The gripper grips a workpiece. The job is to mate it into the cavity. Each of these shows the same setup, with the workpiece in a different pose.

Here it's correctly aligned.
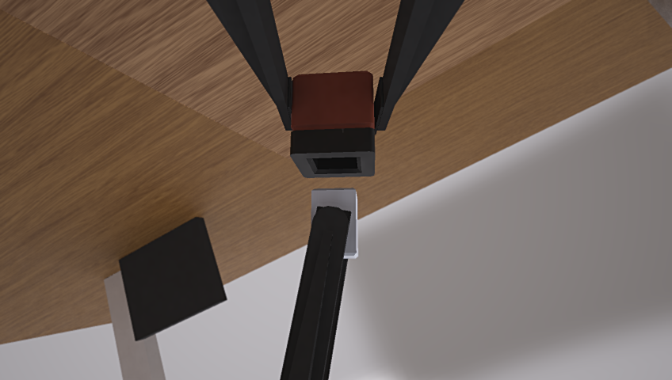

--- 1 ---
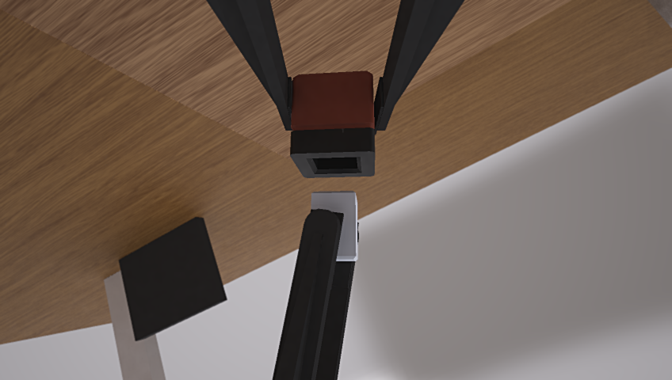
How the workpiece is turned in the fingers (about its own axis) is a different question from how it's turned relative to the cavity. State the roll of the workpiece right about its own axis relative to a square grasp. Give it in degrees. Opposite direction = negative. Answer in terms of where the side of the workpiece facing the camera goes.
+13
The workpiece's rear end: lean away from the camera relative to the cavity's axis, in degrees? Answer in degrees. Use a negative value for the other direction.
0
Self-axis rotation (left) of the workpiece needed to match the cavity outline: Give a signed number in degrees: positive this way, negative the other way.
0
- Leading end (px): x=335, y=195

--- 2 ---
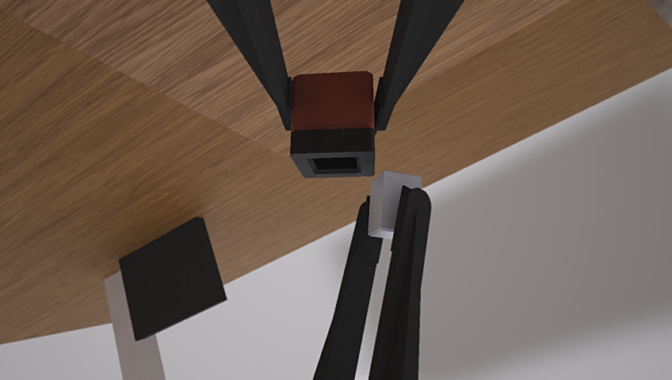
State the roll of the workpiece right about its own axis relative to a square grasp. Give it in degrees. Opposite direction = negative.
-21
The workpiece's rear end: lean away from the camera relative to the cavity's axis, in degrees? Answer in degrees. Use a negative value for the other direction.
-3
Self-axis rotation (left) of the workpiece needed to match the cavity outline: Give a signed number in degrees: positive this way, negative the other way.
+19
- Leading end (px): x=395, y=177

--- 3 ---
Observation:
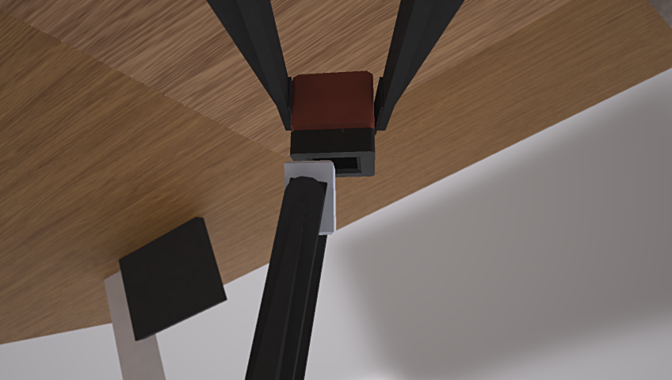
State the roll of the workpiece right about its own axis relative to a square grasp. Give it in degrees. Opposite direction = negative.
+2
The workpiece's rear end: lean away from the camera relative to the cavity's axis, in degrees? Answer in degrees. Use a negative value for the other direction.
+9
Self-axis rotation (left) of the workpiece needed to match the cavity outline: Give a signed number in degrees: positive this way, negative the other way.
+3
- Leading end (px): x=311, y=164

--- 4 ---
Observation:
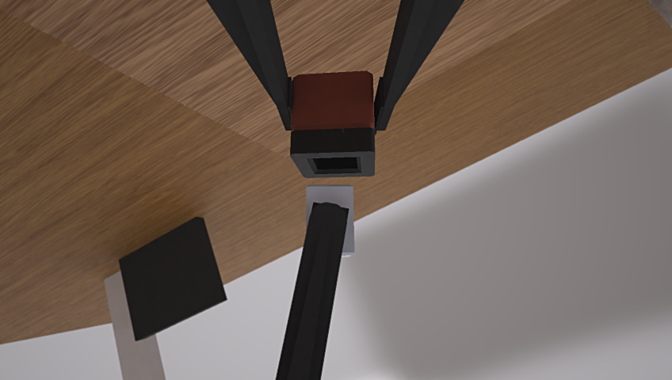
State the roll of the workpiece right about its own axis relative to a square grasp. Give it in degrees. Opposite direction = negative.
0
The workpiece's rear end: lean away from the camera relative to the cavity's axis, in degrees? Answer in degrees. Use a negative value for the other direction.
+2
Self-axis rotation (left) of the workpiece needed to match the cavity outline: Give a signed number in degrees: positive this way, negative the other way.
+7
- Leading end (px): x=329, y=188

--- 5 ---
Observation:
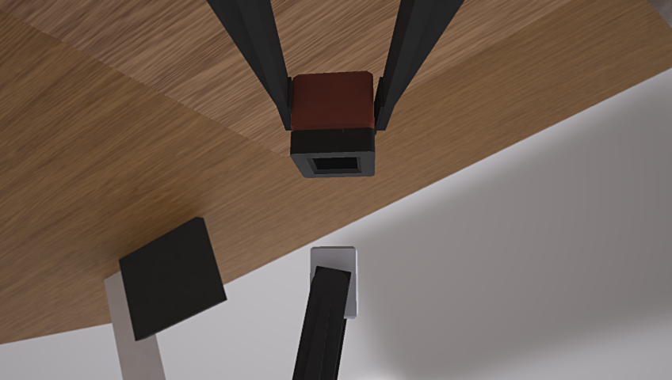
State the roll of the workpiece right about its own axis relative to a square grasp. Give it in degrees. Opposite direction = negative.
0
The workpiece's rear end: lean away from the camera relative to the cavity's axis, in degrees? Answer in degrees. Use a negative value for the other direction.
0
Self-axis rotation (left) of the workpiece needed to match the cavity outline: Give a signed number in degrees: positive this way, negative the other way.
0
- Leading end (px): x=335, y=248

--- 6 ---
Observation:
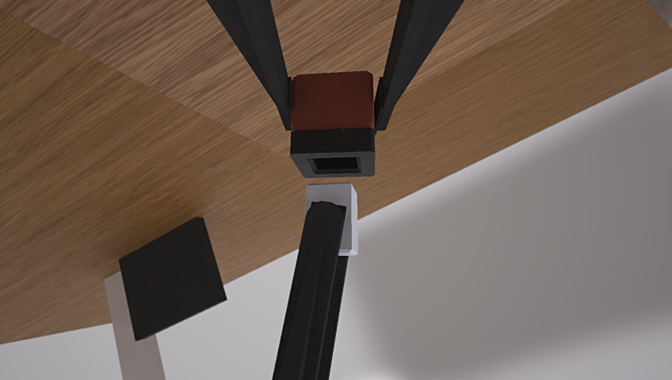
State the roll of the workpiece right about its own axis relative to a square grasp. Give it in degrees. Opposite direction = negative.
0
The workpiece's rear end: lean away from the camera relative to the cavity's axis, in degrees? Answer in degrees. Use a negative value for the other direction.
0
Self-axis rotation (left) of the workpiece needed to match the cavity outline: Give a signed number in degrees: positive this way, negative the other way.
-5
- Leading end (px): x=332, y=187

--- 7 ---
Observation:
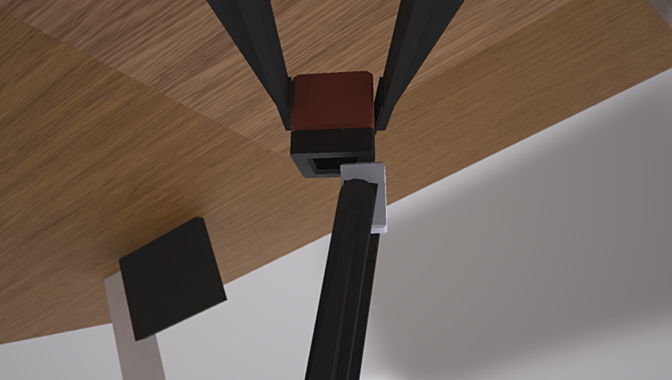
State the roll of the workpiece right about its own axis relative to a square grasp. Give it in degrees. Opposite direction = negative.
+5
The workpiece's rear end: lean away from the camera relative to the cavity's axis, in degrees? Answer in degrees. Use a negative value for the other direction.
0
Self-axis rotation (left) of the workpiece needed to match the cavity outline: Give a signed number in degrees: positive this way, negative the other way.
-4
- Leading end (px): x=363, y=168
